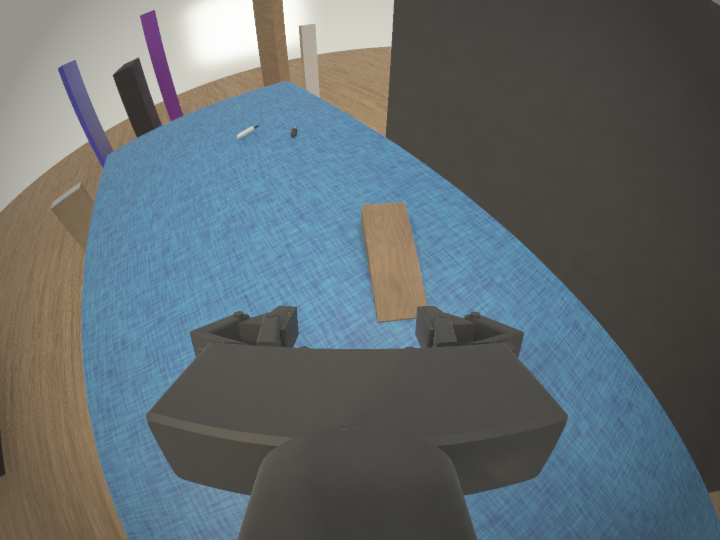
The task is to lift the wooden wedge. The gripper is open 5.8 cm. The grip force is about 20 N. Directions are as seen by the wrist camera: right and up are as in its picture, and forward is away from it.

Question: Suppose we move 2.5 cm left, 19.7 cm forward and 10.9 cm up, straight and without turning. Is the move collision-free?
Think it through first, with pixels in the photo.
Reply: Path of the gripper's tip: (356, 321) to (337, 199)
Height above the table: 9.9 cm to 0.2 cm
After 16.3 cm, a finger hits the wooden wedge at (372, 223).
Answer: No.
